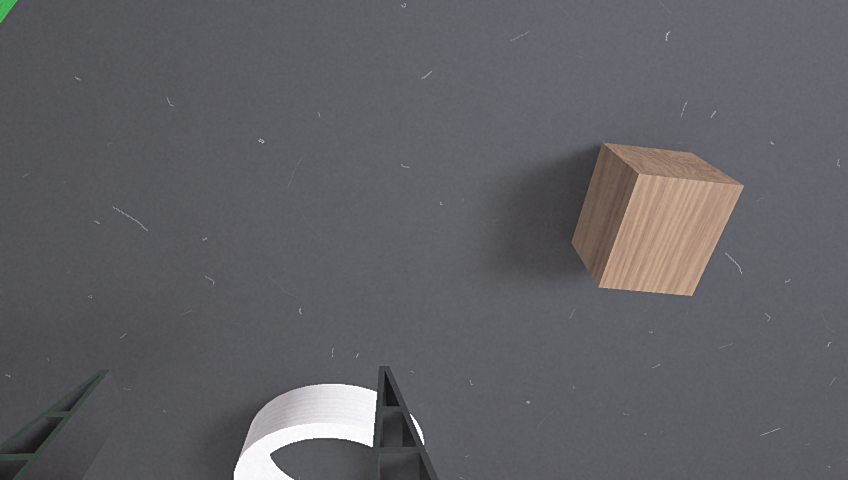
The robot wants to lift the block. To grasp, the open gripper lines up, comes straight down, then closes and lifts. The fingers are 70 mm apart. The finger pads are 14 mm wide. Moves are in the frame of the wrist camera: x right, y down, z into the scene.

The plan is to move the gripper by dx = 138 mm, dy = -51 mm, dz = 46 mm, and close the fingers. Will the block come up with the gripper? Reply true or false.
true
